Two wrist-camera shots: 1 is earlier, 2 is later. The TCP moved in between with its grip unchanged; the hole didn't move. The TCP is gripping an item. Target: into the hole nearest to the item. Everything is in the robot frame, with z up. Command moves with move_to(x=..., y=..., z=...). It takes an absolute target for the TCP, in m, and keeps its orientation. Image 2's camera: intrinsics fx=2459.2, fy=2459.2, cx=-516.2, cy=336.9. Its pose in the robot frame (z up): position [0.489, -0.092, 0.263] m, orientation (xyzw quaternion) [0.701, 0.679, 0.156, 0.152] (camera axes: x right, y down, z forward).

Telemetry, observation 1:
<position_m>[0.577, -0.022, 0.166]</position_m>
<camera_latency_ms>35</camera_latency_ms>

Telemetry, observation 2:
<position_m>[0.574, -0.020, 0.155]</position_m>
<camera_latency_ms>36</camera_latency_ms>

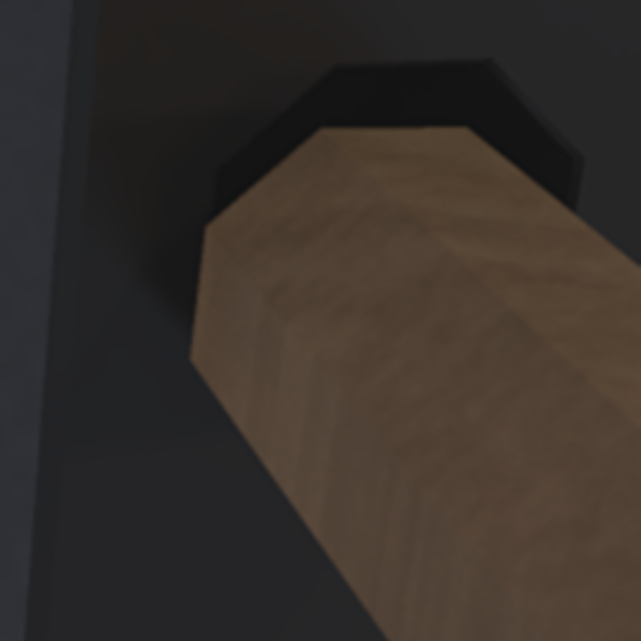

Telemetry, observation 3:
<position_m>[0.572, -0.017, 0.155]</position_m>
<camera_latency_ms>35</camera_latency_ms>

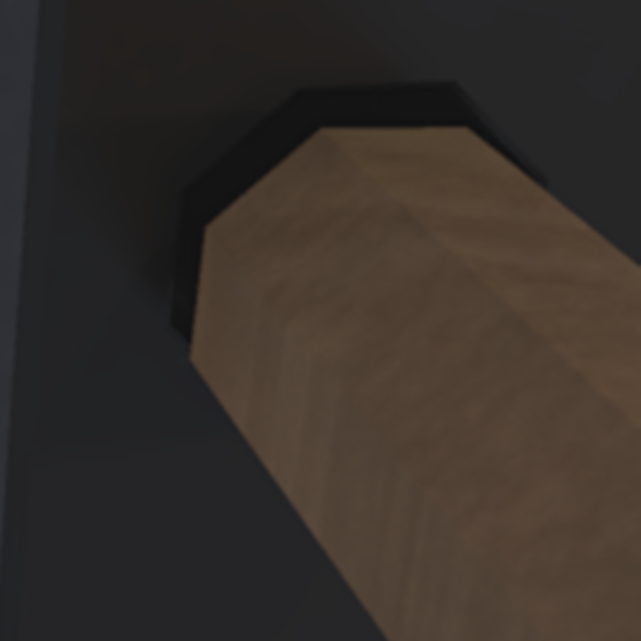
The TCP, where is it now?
[0.572, -0.017, 0.155]

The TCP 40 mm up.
move_to(x=0.572, y=-0.017, z=0.195)

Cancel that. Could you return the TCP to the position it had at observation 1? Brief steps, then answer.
Now at [0.572, -0.017, 0.155]
Move by [0.005, -0.005, 0.011]
x: 0.572 + 0.005 = 0.577
y: -0.017 - 0.005 = -0.022
z: 0.155 + 0.011 = 0.166
=> move_to(x=0.577, y=-0.022, z=0.166)
